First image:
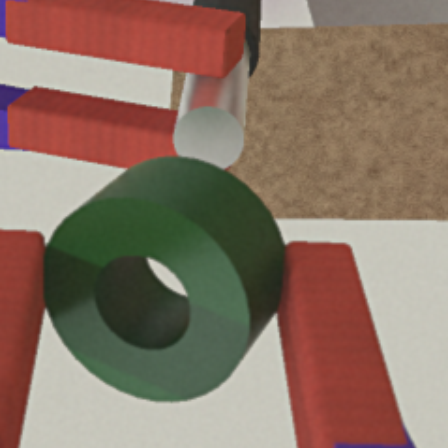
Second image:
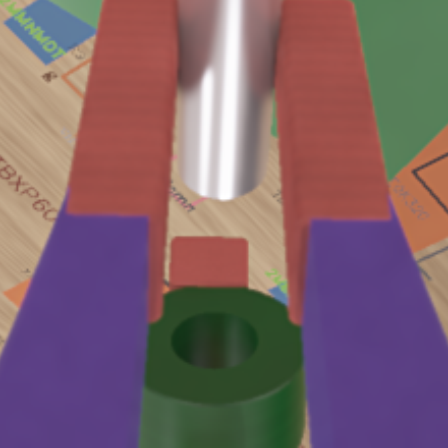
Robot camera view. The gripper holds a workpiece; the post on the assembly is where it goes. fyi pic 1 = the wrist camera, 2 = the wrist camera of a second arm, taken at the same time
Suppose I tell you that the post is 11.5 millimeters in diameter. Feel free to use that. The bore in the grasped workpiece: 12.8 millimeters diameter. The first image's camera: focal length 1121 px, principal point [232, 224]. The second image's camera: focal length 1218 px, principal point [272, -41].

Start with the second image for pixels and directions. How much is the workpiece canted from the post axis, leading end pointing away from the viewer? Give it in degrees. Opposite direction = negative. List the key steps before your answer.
Leading end at [214, 339]
10 mm back along its center line: [213, 394]
If it were straight, that would be at [212, 376]
The difference has a component of 20.0 px toward the viewer
At about 6.09 px/mm, that's 20.0 / 6.09 = 3.3 mm
Its tail end leans asin(3.3 / 10) = 19° that way, so its leading end points away from the viewer
Final answer: 19
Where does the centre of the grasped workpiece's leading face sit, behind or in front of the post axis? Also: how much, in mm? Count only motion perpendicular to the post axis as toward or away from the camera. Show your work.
The second image: leading end at [214, 339], post at [222, 162]
The first image: leading end at [189, 253], post at [208, 139]
Let g be the gap along the axis, d the offset away from the second image's camera, and s the offset to the right in the second image
s ≈ 0.1 mm
In the second image it looks 25.5 mm out along the axis: 0.65 g - 0.76 d = 25.5
In the first image it looks -0.4 mm across the axis (right is positive): 1.0 d - 0.09 s = -0.4
Solving: g = 38.8 mm, d = -0.4 mm
Final answer: In front, 0.4 mm
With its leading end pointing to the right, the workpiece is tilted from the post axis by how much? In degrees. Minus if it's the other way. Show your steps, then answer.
Leading end at [214, 339]
10 mm back along its center line: [213, 394]
If it were straight, that would be at [212, 376]
The difference has a component of 1.8 px to the right
At about 6.67 px/mm, that's 1.8 / 6.67 = 0.3 mm
Its tail end leans asin(0.3 / 10) = 2° that way, so its leading end points to the left
Final answer: -2
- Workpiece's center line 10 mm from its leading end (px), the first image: [157, 286]
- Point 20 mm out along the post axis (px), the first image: [201, 192]
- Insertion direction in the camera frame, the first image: [0.04, -0.46, 0.89]
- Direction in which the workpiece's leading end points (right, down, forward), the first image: [0.36, -0.39, 0.85]
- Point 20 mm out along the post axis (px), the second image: [218, 259]
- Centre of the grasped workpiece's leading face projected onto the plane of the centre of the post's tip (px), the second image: [222, 165]
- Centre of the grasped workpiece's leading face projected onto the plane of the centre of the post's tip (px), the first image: [206, 139]
